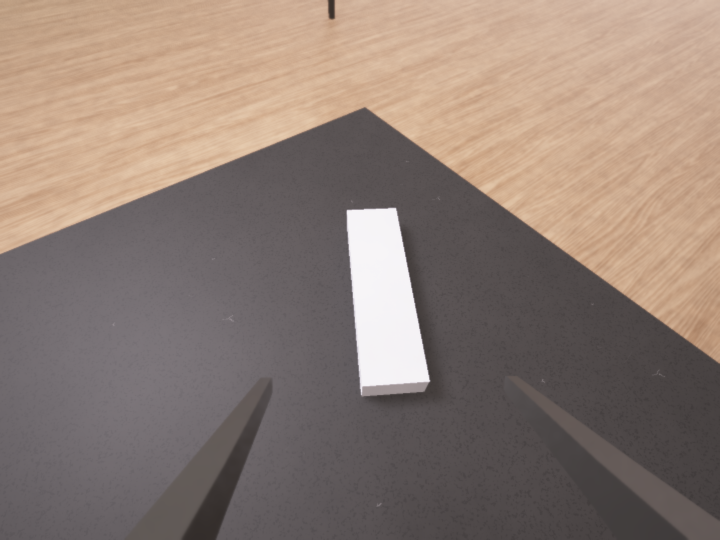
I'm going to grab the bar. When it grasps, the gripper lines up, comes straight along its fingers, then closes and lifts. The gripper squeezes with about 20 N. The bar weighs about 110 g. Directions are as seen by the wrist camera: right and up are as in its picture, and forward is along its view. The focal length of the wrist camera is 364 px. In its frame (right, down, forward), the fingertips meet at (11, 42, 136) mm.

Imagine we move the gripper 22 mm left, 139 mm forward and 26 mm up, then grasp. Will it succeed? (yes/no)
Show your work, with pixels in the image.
Open fingertips: (288, 291) and (403, 291)
Their height above the table: 7 mm
Way in: a finger hits the bar at (407, 301).
Answer: no

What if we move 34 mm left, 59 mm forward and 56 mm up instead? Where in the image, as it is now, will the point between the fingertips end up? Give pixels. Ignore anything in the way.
(317, 244)

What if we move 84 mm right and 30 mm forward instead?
(569, 362)

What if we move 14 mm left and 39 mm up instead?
(350, 279)

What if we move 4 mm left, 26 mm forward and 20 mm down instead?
(376, 408)

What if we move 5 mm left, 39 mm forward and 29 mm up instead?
(371, 297)

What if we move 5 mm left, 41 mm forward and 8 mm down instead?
(372, 372)

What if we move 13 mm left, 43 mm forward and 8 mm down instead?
(356, 373)
